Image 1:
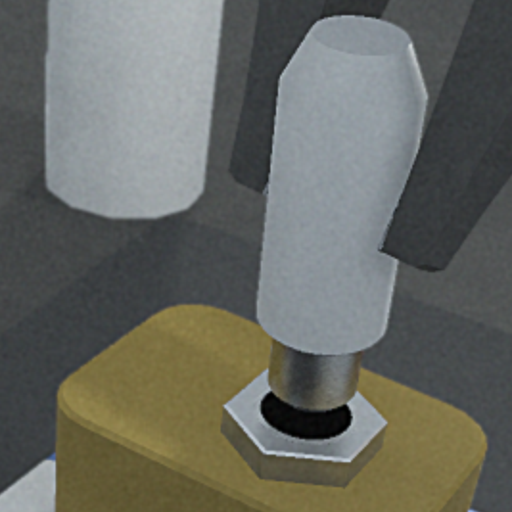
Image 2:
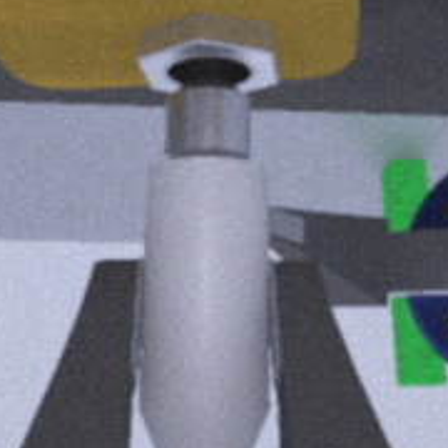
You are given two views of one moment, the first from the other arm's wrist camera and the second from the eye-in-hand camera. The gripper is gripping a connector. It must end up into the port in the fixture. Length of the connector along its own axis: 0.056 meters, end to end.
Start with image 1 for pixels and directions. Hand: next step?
Swing the connector's rear end 2° away from the camera, pivoting on its tip. Move the connector 1 mm toward the camera. Then guide it straight in.
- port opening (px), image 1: [306, 411]
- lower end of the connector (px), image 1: [310, 392]
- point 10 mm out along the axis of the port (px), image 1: [315, 358]
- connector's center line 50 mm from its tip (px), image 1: [354, 80]
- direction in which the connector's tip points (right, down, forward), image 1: [-0.08, 0.74, 0.67]
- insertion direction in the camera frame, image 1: [-0.11, 0.76, 0.64]
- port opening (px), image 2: [209, 73]
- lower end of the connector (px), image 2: [208, 89]
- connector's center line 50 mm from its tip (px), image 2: [204, 416]
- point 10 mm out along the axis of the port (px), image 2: [209, 129]
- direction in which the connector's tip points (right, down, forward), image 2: [0.00, -0.93, 0.37]
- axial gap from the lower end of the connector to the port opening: 3 mm
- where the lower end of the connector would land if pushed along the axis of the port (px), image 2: [208, 71]
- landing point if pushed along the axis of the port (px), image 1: [307, 409]
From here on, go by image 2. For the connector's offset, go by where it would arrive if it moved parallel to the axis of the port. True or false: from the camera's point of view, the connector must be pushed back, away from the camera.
True
